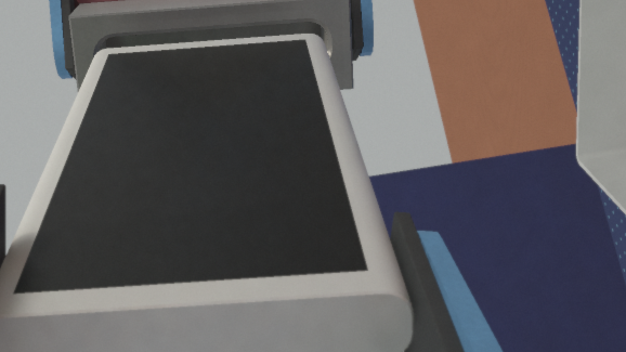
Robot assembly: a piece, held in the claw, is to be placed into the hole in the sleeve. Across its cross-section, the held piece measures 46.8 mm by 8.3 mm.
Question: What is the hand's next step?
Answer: Swing the piece's tail end 4.3 degrees toward the top of the picture, pivoting on its tip. Move the piece 1 mm right. Then push it straight in.

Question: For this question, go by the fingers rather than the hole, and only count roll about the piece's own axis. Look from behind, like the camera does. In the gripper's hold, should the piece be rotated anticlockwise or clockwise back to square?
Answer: It should be rotated clockwise by 8.6 degrees.

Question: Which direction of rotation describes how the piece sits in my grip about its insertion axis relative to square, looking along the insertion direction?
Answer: Counterclockwise
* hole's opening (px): (212, 53)
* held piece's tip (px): (208, 60)
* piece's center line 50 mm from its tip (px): (203, 142)
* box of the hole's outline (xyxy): [97, 22, 328, 83]
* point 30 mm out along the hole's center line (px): (210, 82)

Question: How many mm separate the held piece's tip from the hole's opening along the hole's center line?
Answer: Hard to tell when looking along the axis: about 0 to 24 mm. A look from the side would help.
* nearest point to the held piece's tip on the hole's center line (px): (212, 61)
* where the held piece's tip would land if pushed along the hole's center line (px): (209, 52)
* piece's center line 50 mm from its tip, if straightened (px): (204, 120)
